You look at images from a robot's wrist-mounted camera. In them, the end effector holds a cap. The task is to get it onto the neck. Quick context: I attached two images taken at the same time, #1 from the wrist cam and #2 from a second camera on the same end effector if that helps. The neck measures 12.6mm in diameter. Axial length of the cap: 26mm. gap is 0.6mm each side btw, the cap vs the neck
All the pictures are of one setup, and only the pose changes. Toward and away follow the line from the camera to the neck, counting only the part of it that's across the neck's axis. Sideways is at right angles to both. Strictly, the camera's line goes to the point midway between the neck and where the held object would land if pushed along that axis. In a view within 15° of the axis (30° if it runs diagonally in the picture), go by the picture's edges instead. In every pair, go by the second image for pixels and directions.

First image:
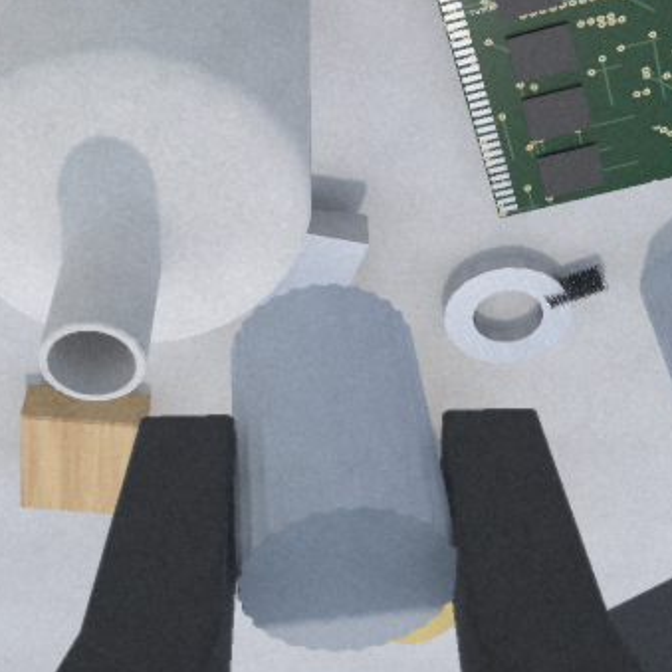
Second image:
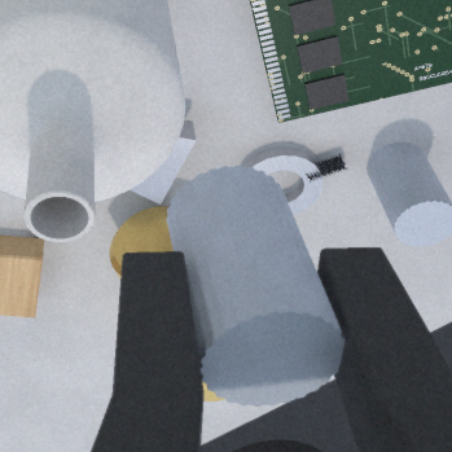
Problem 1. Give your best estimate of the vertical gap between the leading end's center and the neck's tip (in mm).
11.6

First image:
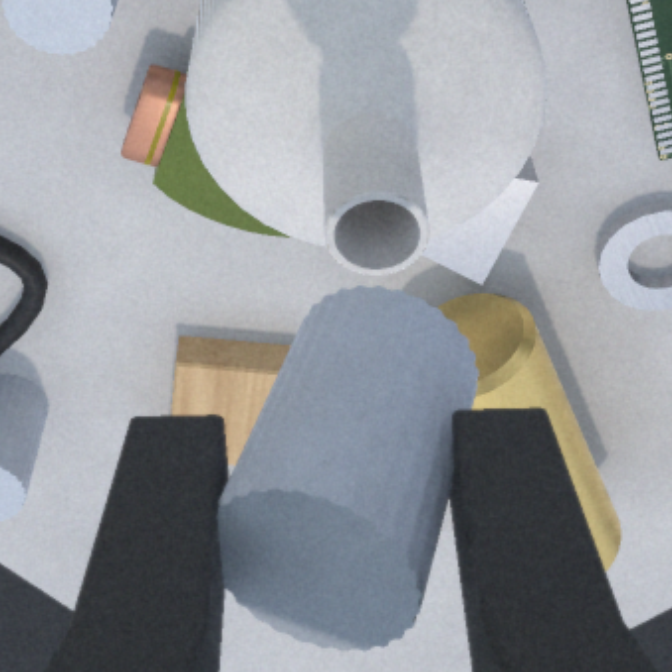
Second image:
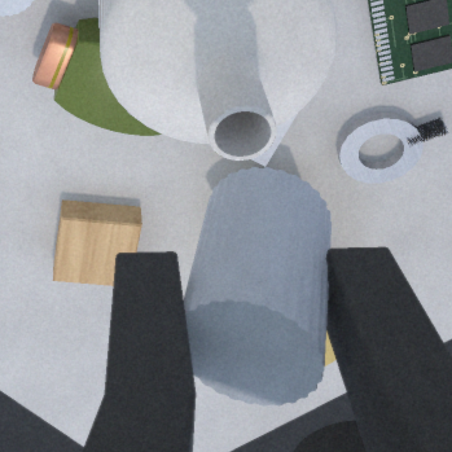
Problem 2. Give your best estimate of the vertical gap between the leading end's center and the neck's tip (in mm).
22.7

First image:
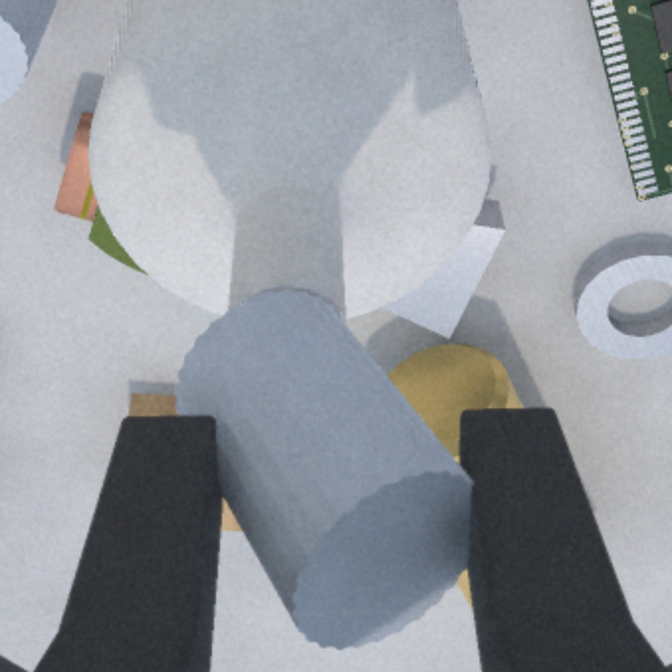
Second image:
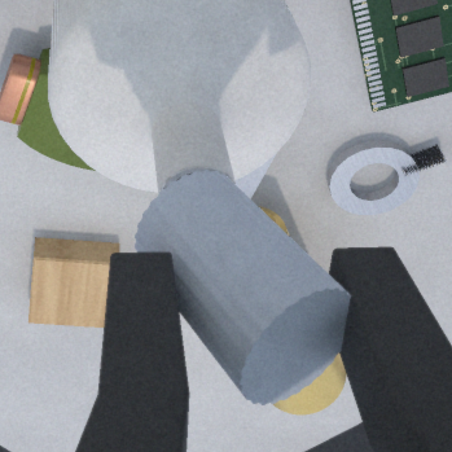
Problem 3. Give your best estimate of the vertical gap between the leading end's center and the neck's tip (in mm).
5.4

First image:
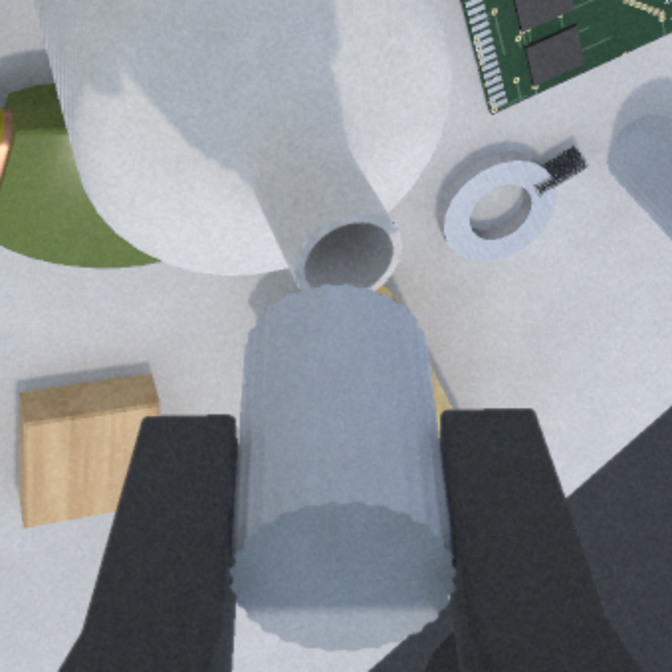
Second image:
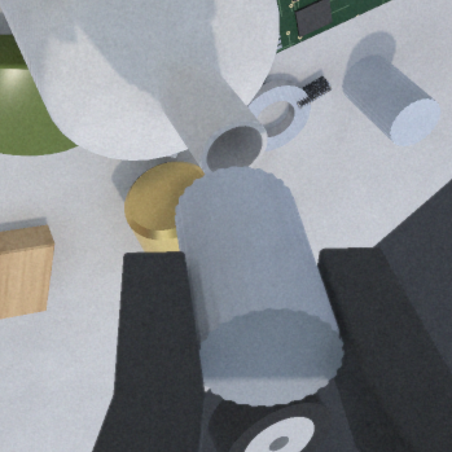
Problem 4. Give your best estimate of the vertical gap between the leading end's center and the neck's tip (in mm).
10.3

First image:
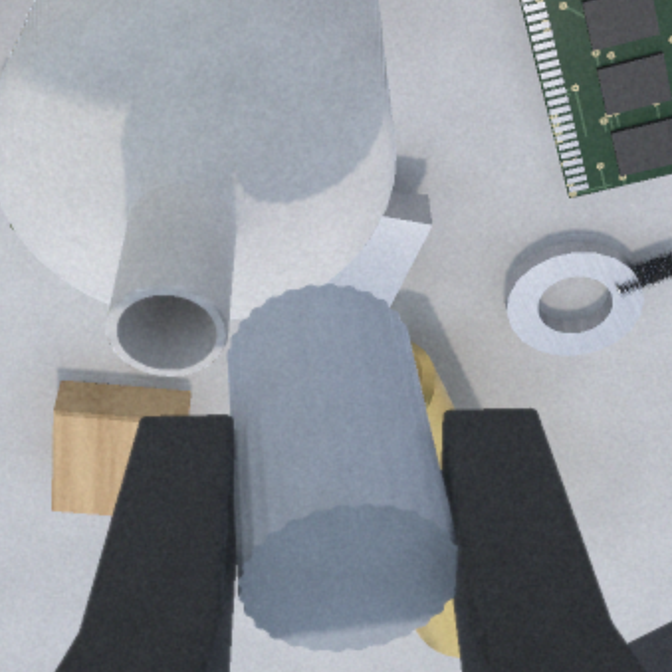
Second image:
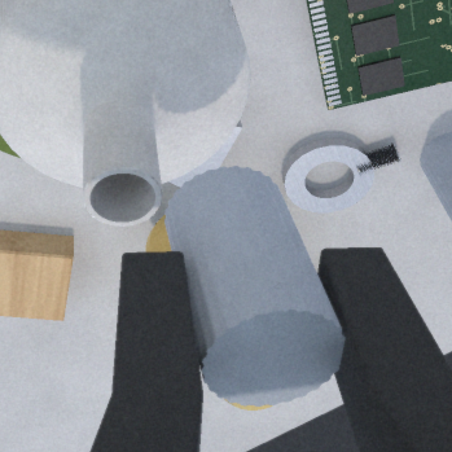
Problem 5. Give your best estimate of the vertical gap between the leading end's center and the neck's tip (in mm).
2.1

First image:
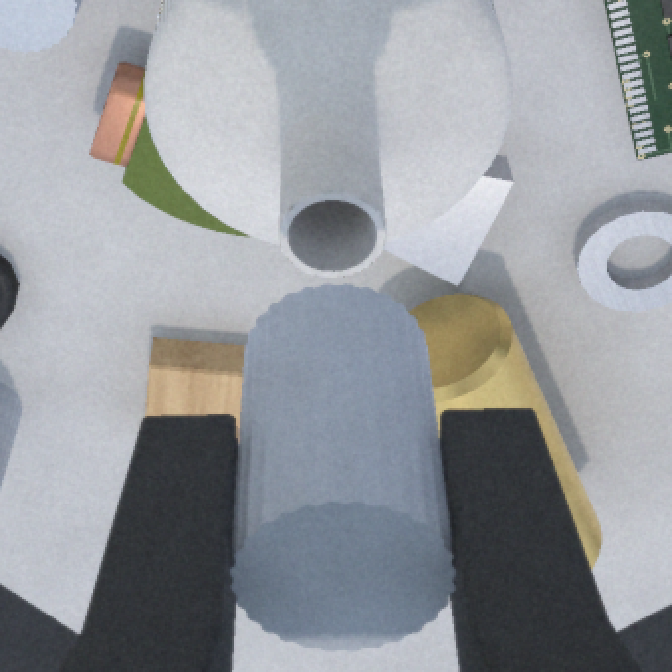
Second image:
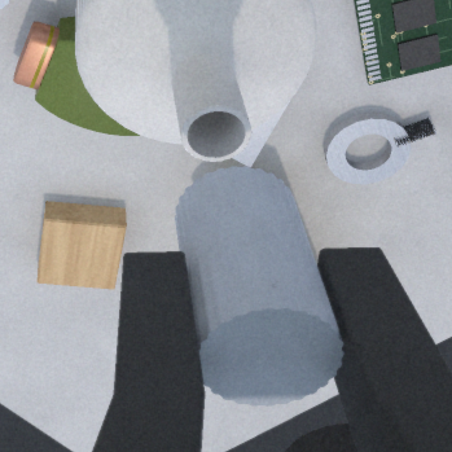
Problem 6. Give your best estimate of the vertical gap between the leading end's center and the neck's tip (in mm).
19.3
